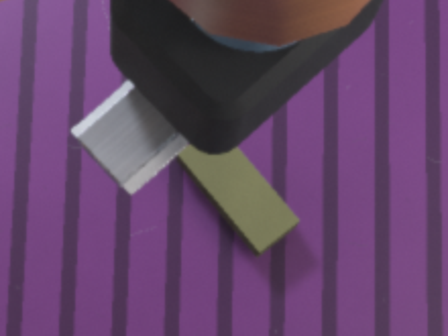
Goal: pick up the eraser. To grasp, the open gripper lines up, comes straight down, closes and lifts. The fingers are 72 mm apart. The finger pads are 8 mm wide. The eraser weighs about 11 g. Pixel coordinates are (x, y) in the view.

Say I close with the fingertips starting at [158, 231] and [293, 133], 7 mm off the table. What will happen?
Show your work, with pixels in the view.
Way in: clear.
The fingers overlap it by 5 mm from their tips.
Width at the pads: 21 mm
Once gripped, the pads press on it head-on.
Weight: about 11 g
Center of mass: [236, 190], 5 mm horizontally from the middle of where it's gripped
The pads can hold that.
Answer: It's held firmly, and lifts cleanly.
